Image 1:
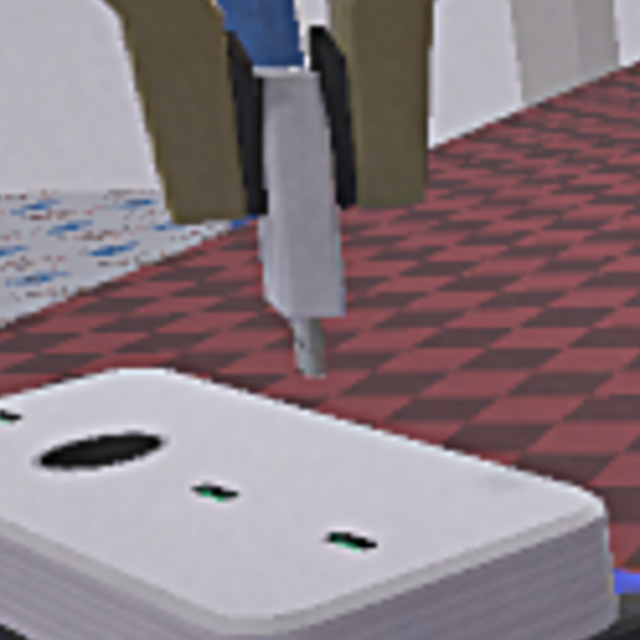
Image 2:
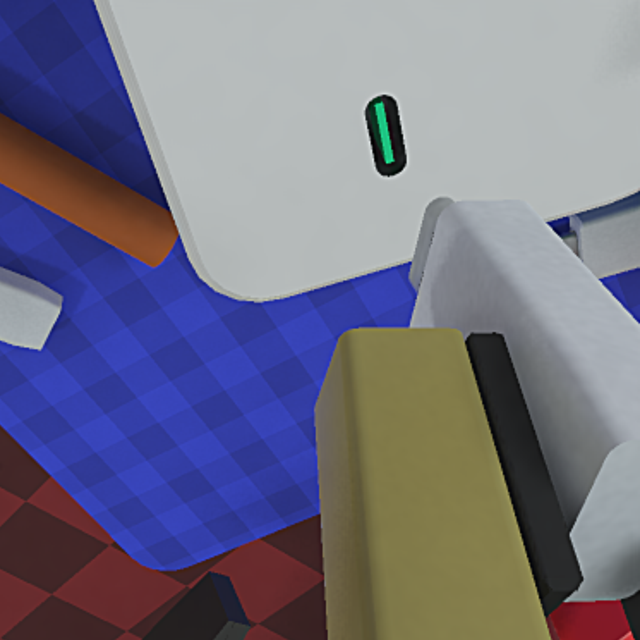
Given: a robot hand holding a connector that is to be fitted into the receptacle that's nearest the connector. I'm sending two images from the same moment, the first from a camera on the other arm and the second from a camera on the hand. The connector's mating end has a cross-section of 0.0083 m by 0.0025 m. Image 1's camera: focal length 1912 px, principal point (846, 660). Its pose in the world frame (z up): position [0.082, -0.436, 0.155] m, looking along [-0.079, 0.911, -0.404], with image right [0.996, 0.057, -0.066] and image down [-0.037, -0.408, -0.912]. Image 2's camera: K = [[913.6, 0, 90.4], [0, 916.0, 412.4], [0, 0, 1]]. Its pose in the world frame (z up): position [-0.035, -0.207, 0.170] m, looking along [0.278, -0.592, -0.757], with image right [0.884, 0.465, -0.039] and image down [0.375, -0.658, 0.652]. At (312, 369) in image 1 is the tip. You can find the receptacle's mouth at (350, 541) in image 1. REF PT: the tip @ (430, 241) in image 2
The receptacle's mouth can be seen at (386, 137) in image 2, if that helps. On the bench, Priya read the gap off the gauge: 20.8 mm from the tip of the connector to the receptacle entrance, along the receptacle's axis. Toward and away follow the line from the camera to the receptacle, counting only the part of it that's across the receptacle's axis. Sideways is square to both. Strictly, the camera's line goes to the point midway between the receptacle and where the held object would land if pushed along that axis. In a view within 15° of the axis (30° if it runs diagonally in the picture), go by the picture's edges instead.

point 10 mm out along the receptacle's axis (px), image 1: (335, 460)
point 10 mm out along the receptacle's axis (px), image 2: (408, 183)
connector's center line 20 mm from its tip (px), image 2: (531, 388)
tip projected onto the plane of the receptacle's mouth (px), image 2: (380, 135)
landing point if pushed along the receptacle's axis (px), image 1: (344, 541)

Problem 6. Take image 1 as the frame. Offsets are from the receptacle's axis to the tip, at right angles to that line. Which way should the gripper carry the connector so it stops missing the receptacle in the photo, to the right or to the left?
It should carry it to the right.

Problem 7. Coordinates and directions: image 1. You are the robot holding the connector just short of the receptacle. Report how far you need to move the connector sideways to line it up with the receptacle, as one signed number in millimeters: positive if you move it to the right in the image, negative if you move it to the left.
+1 mm

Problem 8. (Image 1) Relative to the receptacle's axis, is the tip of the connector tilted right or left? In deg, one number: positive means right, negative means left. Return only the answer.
-4

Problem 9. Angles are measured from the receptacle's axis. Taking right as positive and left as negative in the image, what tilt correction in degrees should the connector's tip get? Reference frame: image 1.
4°

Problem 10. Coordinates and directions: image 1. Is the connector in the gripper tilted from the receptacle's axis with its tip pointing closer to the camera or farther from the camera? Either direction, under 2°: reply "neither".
closer

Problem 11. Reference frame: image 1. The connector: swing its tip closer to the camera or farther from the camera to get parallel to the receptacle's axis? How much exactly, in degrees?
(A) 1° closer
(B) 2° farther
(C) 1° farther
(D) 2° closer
B

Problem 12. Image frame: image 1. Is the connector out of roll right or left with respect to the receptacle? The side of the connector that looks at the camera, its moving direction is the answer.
left

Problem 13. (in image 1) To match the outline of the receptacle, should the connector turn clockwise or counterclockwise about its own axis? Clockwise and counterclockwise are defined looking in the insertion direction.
counterclockwise

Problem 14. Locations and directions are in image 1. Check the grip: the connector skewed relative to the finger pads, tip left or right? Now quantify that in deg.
2° left

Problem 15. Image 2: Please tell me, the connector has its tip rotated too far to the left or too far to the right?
Too far to the left.
